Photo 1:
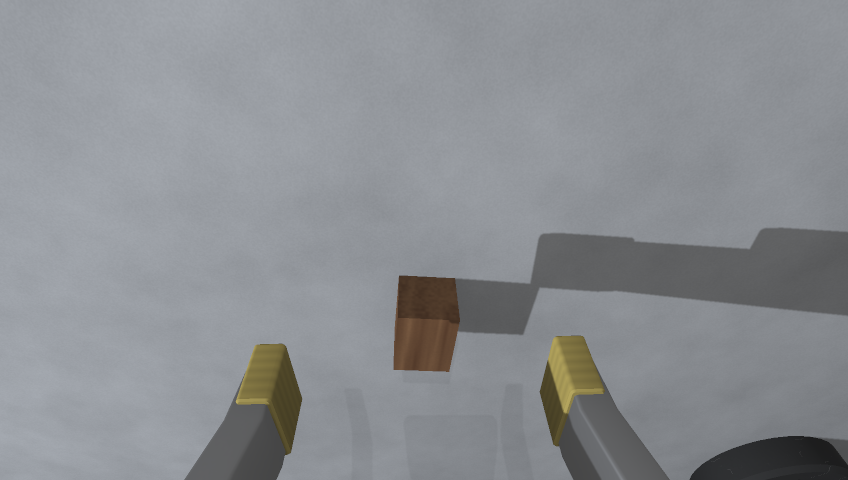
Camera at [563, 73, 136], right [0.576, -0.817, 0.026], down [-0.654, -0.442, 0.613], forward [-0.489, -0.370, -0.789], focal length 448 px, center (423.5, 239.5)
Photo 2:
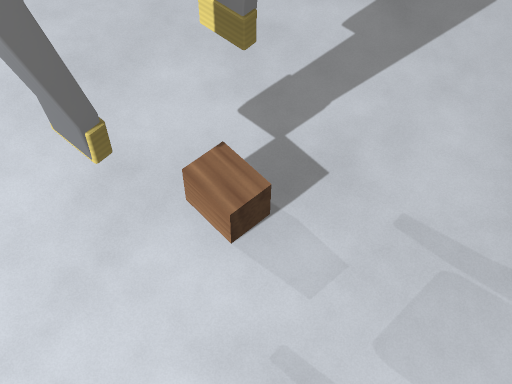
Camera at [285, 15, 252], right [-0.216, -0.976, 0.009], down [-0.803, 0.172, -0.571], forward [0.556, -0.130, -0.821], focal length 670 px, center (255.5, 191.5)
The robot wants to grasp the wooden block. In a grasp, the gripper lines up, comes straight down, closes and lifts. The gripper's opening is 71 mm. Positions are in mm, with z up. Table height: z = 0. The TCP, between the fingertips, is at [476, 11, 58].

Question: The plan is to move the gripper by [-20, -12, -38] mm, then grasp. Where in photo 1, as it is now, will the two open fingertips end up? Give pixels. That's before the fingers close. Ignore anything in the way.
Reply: [322, 325] and [508, 320]

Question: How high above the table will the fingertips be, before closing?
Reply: 20 mm

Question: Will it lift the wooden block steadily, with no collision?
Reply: Yes.

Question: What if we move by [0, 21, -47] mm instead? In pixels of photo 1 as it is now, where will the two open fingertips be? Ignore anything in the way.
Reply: [267, 239] and [471, 234]

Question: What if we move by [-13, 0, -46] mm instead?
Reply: [304, 287] and [491, 282]
